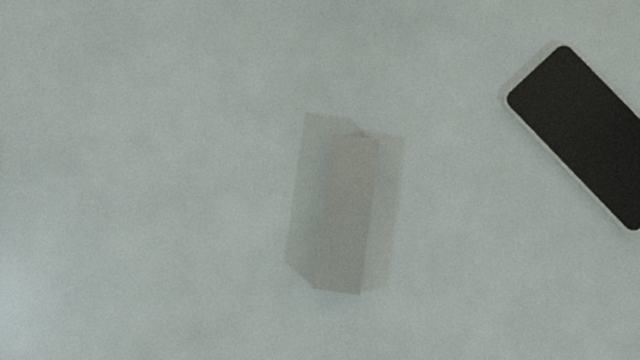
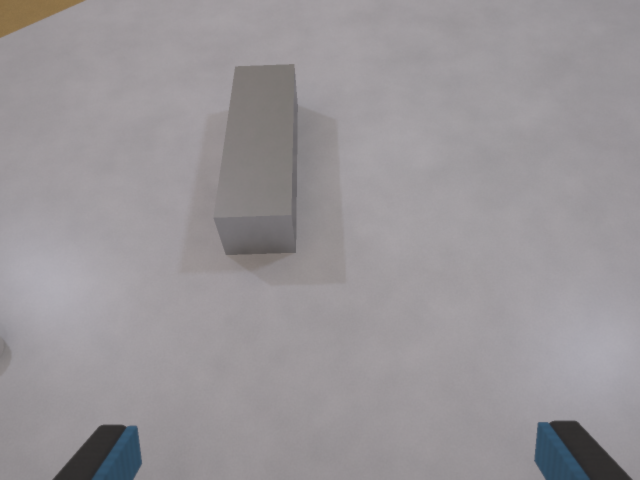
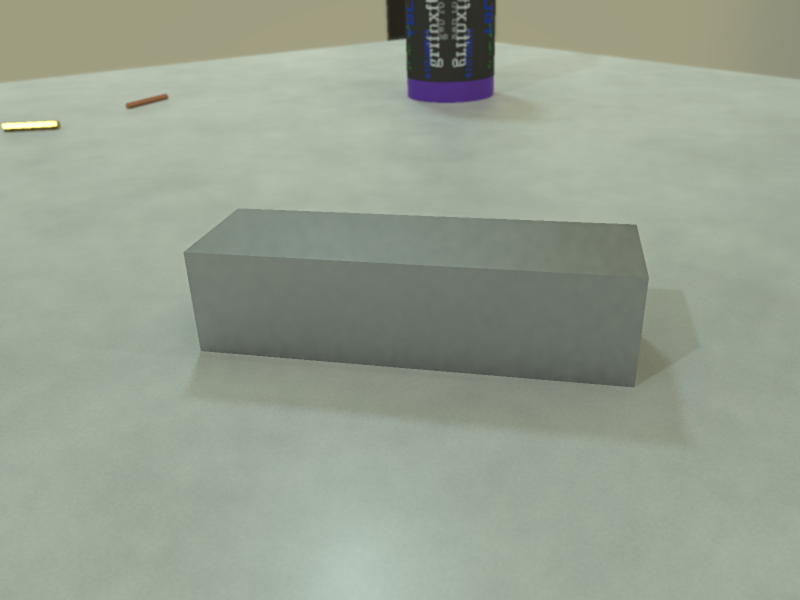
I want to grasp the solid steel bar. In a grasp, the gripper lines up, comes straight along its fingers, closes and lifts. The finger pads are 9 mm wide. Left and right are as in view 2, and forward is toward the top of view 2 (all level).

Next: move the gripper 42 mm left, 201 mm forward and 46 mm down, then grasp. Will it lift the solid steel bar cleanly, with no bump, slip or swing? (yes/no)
no

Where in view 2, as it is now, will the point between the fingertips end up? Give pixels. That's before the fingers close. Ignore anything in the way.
[251, 70]

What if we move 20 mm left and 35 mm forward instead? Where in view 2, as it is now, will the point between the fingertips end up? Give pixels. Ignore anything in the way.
[256, 297]

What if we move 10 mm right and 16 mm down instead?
[379, 459]
